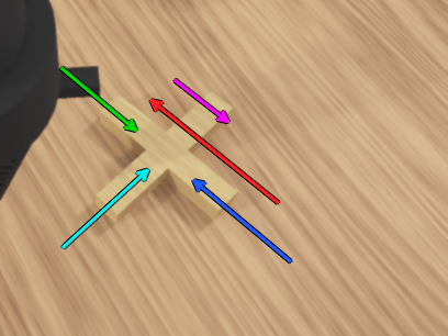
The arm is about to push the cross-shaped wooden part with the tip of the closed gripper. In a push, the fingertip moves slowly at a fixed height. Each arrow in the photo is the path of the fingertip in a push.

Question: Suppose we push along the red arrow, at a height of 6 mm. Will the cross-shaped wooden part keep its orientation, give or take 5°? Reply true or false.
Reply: false
